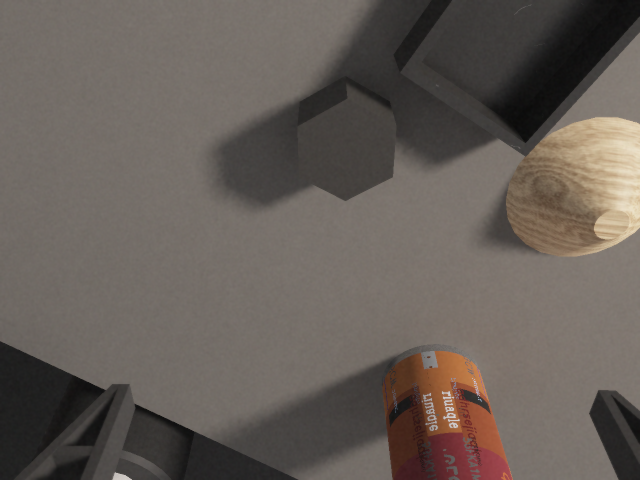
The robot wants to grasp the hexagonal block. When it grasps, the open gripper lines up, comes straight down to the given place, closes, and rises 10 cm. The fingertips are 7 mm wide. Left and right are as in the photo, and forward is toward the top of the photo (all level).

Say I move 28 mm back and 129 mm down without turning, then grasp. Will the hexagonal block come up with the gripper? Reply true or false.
false

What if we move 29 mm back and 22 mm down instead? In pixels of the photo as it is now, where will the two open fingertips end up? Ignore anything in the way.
[174, 406] and [532, 411]

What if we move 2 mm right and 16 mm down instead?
[158, 341] and [574, 346]

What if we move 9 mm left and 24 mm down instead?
[123, 320] and [519, 325]
